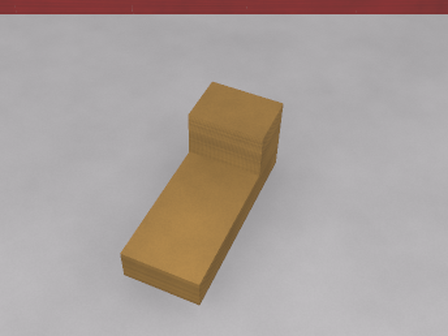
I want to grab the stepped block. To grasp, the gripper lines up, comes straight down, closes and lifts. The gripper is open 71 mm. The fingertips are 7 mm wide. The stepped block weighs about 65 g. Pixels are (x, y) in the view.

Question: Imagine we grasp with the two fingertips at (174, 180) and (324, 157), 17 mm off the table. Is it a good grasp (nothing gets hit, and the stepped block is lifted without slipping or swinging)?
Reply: No.
